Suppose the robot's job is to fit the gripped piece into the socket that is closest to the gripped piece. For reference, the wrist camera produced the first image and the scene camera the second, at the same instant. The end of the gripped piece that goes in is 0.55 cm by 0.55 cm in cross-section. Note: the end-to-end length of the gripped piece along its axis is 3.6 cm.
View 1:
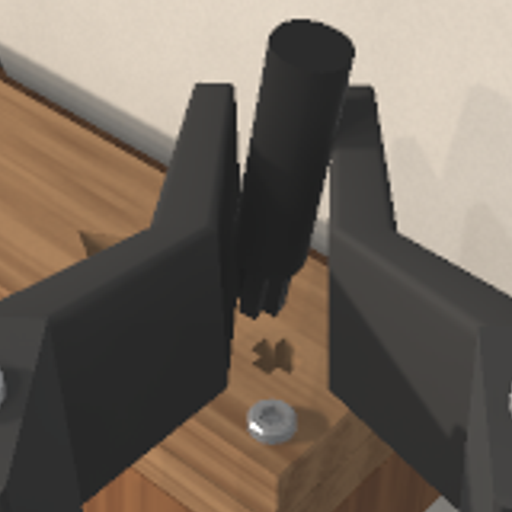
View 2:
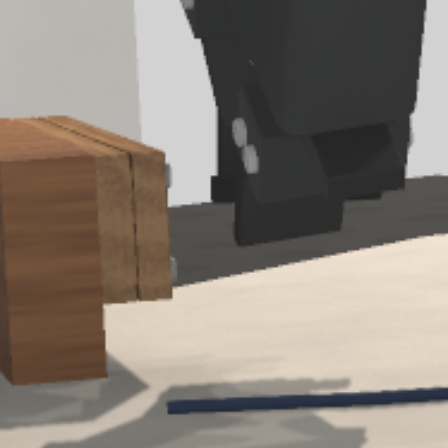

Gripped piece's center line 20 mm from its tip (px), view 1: (286, 169)
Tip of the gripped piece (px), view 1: (258, 301)
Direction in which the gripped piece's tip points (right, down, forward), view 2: [-1.00, 0.06, 0.00]
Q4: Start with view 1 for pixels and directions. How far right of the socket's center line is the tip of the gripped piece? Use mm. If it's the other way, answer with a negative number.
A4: -2.3
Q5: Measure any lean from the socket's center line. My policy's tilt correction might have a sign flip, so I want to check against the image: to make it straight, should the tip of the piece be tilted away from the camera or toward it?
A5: The tip should be tilted toward the camera.
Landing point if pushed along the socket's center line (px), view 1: (256, 376)
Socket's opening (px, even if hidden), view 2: (157, 213)
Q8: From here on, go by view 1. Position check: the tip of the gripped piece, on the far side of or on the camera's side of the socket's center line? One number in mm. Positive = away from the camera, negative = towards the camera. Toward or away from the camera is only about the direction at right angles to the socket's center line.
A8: -3.6
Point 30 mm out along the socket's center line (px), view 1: (285, 150)
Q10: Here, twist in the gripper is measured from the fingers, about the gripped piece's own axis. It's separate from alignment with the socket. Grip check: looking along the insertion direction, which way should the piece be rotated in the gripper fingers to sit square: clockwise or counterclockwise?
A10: Counterclockwise
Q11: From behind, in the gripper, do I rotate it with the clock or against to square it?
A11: against
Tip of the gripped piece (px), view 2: (211, 190)
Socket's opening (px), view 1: (276, 355)
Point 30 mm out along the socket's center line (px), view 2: (294, 203)
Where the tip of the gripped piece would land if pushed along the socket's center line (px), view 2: (157, 194)
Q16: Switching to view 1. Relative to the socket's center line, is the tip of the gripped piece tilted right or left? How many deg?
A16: 6.8° left
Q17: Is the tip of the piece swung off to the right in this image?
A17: No.
